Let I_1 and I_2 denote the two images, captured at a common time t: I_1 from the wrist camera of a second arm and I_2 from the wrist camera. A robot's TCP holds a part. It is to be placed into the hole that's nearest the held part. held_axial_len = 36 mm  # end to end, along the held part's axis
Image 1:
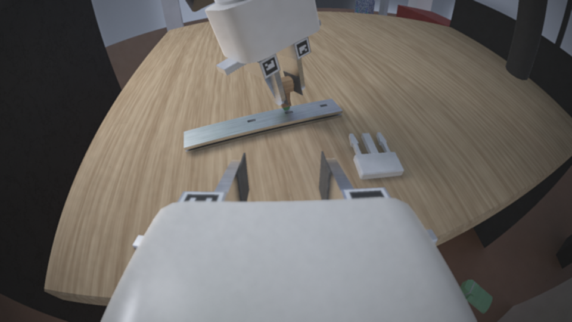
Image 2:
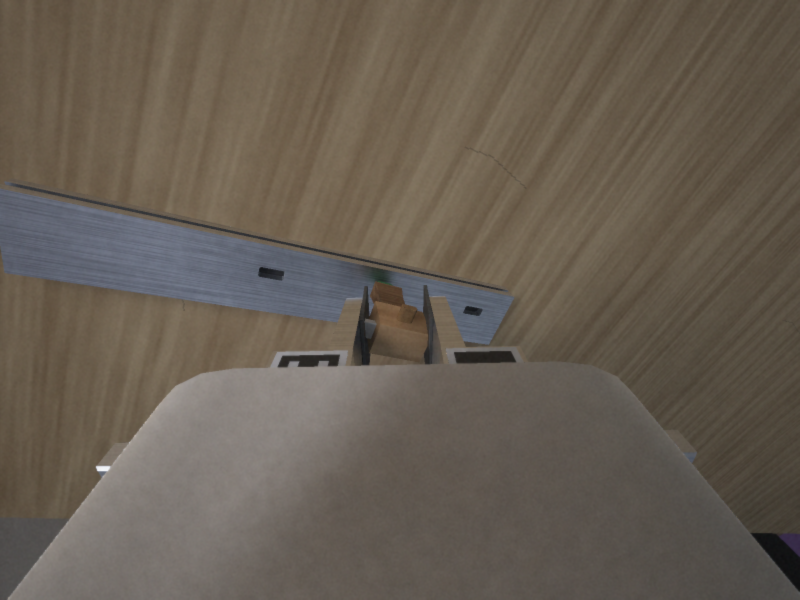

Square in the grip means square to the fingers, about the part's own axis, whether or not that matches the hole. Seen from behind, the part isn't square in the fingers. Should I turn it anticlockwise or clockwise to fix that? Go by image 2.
anticlockwise
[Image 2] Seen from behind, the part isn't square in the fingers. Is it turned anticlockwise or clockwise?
clockwise
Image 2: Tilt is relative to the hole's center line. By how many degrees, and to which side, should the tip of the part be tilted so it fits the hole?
3° to the left
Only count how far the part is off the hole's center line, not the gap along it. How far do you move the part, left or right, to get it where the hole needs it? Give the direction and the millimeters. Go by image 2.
1.7 mm left
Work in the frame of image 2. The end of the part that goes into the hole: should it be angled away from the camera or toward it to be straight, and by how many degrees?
Toward the camera, 2°
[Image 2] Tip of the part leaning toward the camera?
No
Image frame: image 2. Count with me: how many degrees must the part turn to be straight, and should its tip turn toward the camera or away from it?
2 degrees, toward the camera.
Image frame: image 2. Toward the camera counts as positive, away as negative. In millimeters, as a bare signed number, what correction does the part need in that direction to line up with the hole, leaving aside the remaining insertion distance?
-4.3
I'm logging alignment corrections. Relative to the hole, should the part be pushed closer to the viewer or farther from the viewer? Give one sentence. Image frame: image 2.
It should be pushed farther from the viewer.
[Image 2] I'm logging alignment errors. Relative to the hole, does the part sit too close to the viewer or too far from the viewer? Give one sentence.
It sits too close to the viewer.
